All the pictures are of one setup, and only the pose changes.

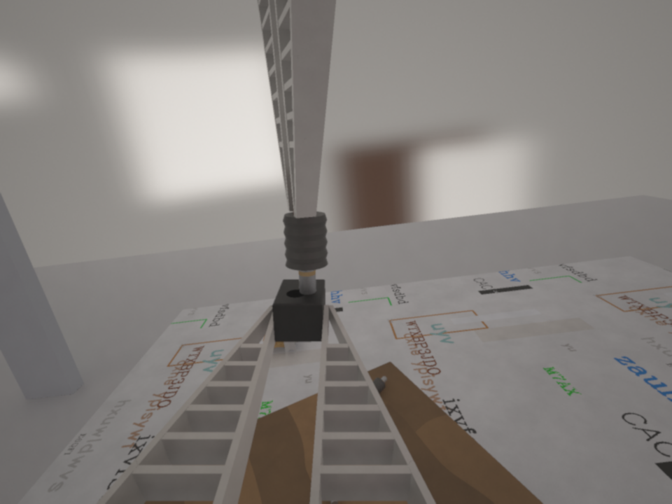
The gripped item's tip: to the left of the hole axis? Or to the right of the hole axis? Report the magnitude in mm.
Right, 5 mm

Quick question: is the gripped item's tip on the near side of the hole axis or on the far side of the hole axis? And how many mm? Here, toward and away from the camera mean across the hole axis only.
Far side, 1 mm
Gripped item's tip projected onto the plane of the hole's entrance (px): (307, 292)

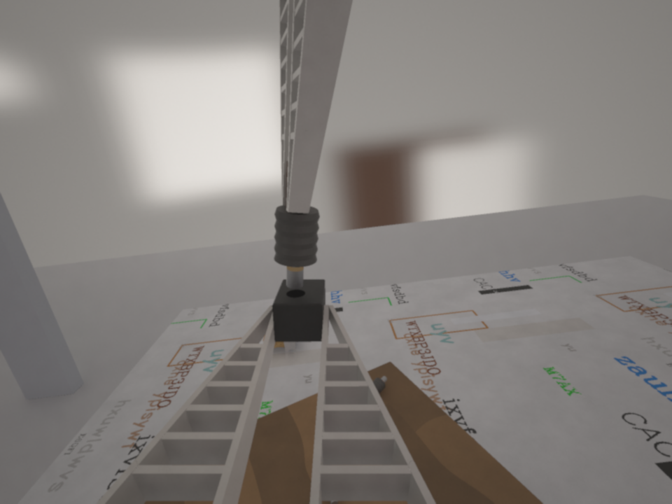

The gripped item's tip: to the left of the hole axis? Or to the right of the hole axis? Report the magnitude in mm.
0 mm

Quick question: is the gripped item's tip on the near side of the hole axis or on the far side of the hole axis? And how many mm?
Far side, 2 mm
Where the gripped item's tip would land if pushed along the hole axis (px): (294, 291)

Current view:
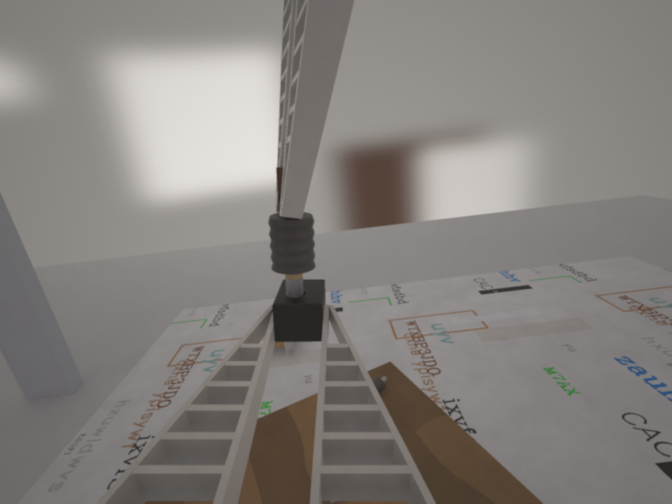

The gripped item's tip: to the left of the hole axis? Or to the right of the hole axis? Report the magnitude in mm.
0 mm

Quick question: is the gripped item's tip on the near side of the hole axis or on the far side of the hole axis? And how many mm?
Near side, 2 mm
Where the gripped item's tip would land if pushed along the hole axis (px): (295, 296)

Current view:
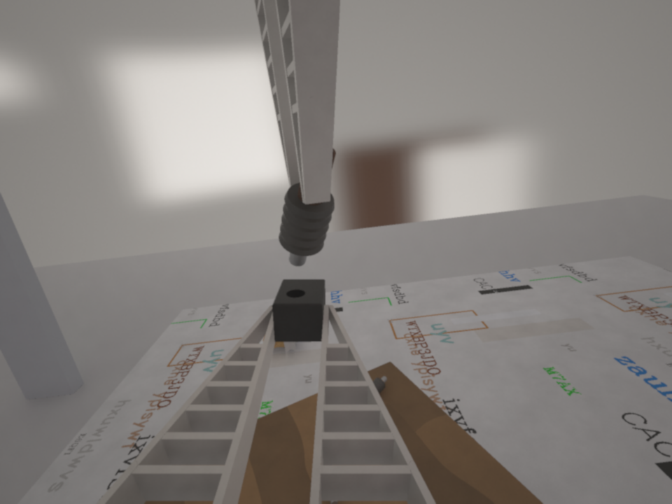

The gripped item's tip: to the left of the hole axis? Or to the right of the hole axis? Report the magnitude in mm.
Right, 1 mm

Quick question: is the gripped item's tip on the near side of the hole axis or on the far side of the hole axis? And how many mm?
Far side, 1 mm
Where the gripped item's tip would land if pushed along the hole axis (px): (298, 291)

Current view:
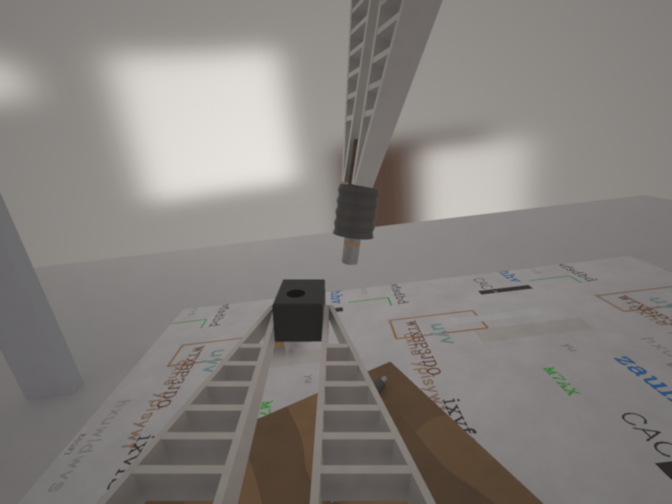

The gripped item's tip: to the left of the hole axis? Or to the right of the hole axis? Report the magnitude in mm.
Right, 22 mm

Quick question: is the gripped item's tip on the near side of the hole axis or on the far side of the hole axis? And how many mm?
Far side, 7 mm
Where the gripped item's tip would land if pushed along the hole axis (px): (349, 285)

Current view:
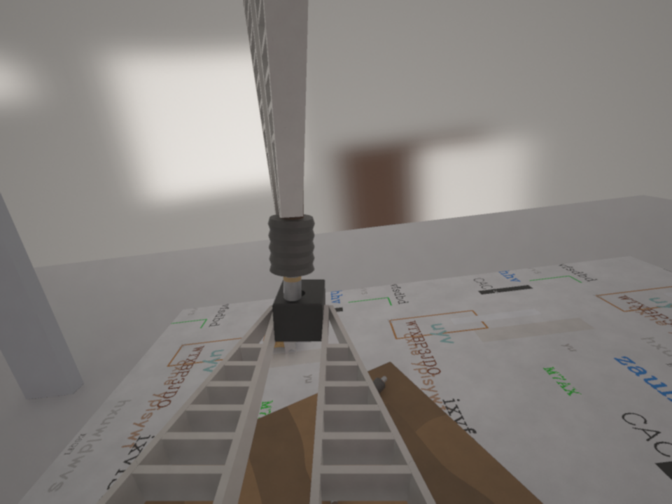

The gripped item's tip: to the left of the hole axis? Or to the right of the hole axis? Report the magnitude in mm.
Left, 1 mm

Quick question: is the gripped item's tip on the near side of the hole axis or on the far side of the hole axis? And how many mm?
Near side, 5 mm
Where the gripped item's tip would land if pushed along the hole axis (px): (292, 298)
